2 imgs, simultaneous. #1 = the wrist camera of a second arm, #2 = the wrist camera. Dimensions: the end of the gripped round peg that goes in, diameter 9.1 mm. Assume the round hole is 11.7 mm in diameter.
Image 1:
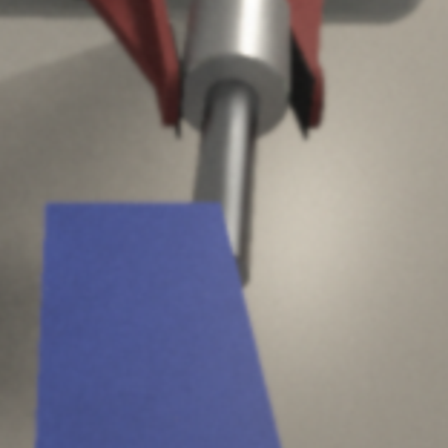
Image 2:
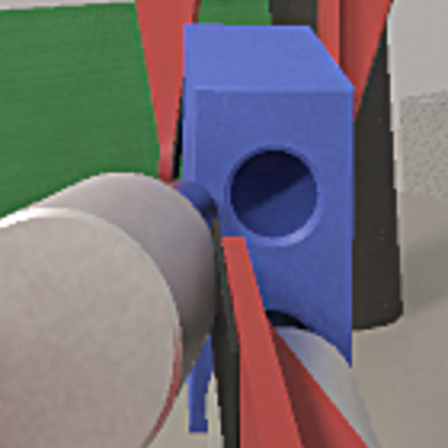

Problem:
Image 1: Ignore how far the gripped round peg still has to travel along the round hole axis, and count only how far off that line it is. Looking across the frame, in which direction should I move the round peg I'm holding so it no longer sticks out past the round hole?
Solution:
To the left.

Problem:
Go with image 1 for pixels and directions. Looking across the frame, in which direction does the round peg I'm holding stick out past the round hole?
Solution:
To the right.

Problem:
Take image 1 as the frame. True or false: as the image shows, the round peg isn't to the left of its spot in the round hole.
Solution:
True

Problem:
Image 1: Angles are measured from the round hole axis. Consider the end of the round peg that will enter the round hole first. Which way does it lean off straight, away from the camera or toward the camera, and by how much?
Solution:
Away from the camera, 10°

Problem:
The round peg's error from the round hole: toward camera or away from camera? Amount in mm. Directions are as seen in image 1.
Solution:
Away from camera, 3 mm.

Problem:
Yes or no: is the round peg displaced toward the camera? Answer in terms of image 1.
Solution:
No

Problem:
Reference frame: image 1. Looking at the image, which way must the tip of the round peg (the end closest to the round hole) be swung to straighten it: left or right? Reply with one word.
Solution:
right
